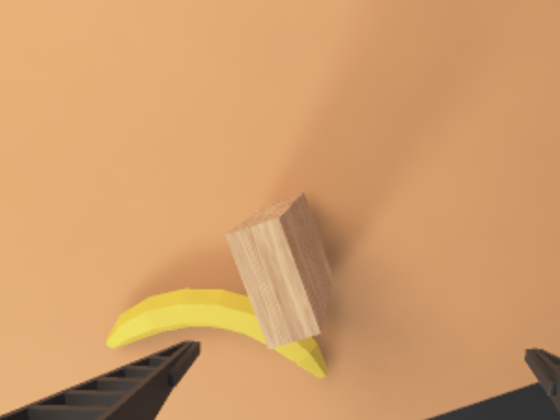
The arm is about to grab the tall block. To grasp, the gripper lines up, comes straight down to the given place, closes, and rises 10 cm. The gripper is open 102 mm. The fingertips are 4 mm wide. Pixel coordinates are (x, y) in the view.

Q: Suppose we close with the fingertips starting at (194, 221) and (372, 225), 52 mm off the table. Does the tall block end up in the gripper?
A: Yes.
